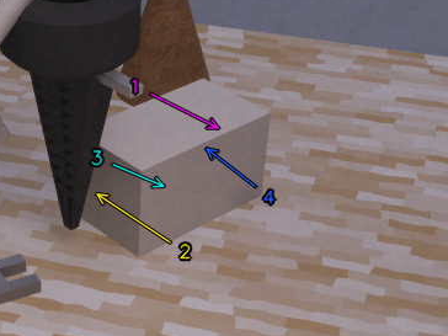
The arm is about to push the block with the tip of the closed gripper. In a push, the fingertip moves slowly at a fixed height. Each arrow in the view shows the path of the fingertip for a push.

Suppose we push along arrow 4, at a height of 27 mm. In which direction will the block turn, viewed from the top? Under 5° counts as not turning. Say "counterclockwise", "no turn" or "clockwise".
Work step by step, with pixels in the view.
The push goes from [255, 186] to [207, 149].
In the view, it goes mostly left.
The center of mass is at [172, 164]. Projected to the push's height, it's at [171, 170].
The push's line passes above the center of mass.
Pushing left, above the center of mass, turns it counterclockwise.
Answer: counterclockwise
